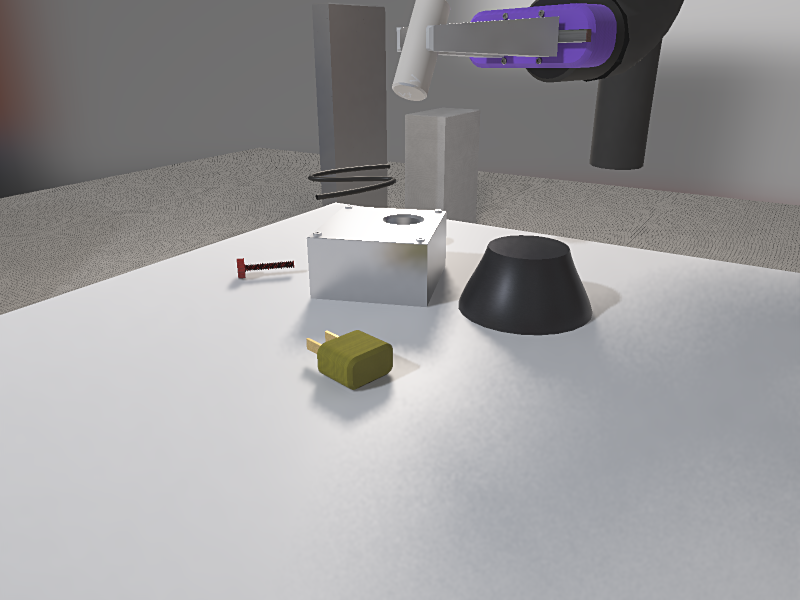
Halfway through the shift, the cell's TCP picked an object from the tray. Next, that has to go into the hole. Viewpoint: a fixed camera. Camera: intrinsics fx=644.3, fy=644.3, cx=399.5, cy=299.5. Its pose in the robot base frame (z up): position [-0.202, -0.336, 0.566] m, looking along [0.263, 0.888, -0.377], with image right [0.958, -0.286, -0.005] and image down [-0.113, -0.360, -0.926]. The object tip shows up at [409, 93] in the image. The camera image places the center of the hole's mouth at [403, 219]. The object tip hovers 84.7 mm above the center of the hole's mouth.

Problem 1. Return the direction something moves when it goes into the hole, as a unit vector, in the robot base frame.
[0.00, 0.00, -1.00]
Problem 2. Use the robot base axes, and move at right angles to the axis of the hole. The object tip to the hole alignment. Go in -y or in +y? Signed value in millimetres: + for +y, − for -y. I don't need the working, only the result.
0
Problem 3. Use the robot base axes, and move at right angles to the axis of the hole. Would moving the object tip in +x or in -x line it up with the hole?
-x
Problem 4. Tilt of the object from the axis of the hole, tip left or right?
left
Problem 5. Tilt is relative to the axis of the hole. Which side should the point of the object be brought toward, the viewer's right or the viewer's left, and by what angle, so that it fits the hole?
The viewer's right, 15°
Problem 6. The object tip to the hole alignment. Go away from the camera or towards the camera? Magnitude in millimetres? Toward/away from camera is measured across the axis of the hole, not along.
Can't tell exactly from this view: probably between 4 mm towards and 8 mm away. I'd look again from closer, or from another side.
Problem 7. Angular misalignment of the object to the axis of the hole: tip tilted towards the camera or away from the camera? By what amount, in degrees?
towards, 28°
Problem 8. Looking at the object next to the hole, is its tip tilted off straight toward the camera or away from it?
Its tip is tilted off toward the camera.
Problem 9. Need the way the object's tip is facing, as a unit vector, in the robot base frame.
[-0.38, -0.36, -0.85]
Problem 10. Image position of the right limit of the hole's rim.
[421, 219]
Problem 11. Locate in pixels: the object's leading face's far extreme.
[406, 99]
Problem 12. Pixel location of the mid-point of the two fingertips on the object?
[412, 39]
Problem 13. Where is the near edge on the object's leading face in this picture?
[411, 86]
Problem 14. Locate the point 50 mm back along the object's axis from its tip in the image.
[428, 23]
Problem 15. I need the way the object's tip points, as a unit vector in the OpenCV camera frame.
[-0.25, 0.96, -0.10]
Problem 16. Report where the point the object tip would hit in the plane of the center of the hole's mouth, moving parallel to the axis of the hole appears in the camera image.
[409, 218]
